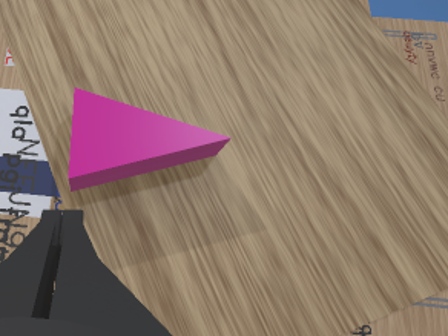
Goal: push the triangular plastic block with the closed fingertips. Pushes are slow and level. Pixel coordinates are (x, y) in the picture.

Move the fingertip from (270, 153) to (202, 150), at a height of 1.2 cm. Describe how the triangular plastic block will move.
It slides along with almost no turn.
